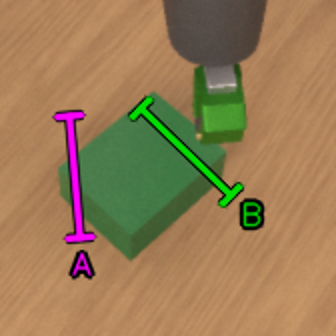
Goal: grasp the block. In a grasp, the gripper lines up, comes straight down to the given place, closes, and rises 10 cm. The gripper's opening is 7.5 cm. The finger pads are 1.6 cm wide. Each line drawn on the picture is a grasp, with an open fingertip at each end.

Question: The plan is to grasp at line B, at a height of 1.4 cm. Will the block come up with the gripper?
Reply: Yes.
